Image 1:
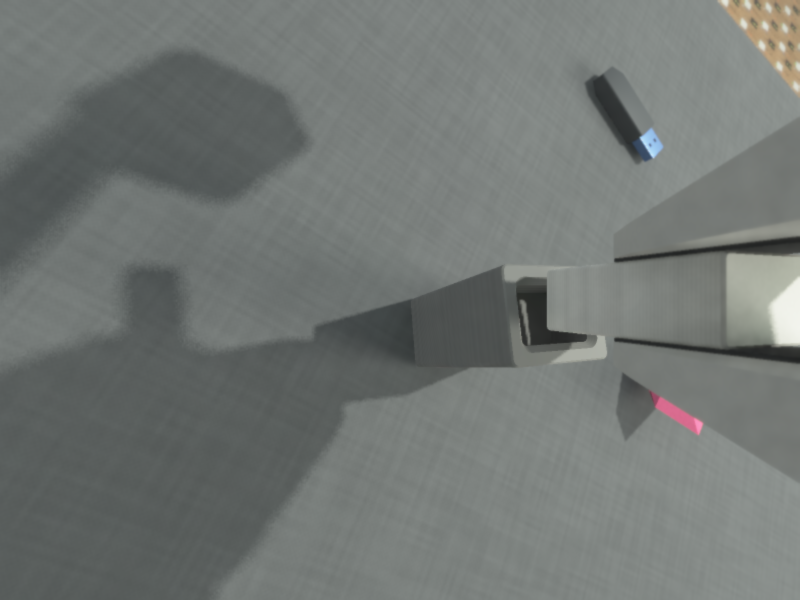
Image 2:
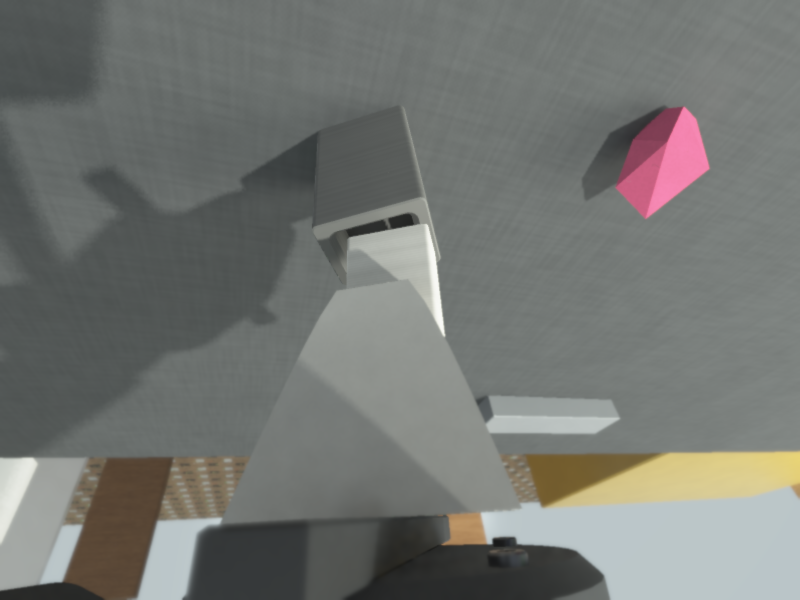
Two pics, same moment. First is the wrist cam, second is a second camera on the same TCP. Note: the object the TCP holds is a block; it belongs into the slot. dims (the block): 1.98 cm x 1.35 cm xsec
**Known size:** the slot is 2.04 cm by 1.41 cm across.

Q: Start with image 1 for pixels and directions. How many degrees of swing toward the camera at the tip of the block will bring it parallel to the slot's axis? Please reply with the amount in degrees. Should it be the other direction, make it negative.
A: 6

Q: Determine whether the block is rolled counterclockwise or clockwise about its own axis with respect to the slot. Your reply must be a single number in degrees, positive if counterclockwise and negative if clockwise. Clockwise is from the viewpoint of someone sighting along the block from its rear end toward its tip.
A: -1

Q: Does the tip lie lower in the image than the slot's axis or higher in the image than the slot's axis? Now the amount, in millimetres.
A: 2.1 mm higher

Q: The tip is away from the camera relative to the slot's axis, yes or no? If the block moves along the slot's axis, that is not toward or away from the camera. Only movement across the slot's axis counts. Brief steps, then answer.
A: Image 1: tip at [581, 300], slot at [557, 313]
Image 2: tip at [392, 246], slot at [380, 246]
Let g be the gap along the axis, d the offset away from image 1's camera, and s the offset downward in image 1
s ≈ -2.1 mm
In image 1 it looks 5.5 mm out along the axis: 0.72 g + 0.7 d + 0.01 s = 5.5
In image 2 it looks 3.2 mm across the axis (right is positive): 0.95 d + 0.32 s = 3.2
Solving: g = 3.7 mm, d = 4.1 mm
So: yes
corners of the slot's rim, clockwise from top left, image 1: [520, 283], [585, 283], [593, 341], [527, 346]
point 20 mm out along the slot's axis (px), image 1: [638, 300]
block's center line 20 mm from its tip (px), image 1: [664, 300]
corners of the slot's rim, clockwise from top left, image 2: [333, 237], [411, 216], [422, 255], [352, 273]
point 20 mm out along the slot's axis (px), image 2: [386, 305]
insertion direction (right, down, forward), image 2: [-0.10, -0.77, 0.63]
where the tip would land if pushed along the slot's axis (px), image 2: [391, 236]
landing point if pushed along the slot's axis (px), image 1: [568, 302]

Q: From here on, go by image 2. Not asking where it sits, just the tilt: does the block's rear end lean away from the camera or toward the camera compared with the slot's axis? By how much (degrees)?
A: 10 degrees away

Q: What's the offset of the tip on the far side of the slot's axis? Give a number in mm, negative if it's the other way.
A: -3.2

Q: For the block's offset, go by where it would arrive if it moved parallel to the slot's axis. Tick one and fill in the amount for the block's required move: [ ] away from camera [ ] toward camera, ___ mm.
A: Away from camera, 3.2 mm
